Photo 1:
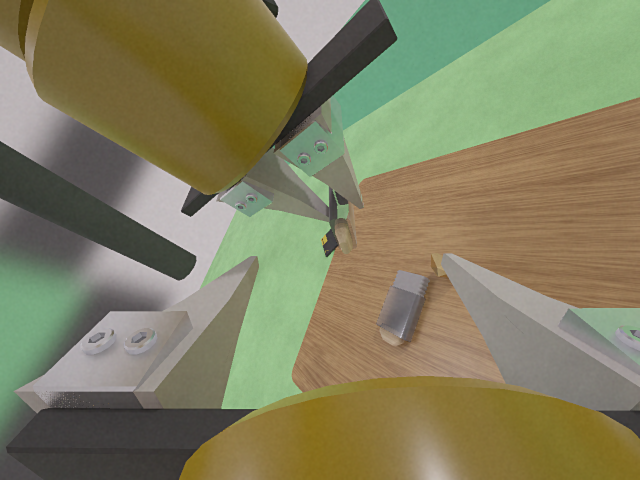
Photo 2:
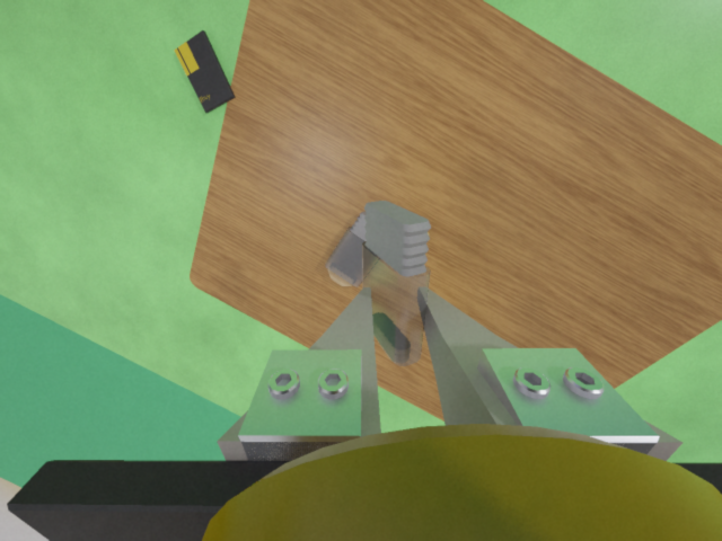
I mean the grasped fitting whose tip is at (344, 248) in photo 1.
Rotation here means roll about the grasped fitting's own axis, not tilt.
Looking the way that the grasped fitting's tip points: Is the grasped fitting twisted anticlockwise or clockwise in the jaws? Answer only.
Anticlockwise
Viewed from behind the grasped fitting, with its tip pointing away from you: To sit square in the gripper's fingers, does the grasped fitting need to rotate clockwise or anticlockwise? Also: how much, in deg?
24.6° clockwise
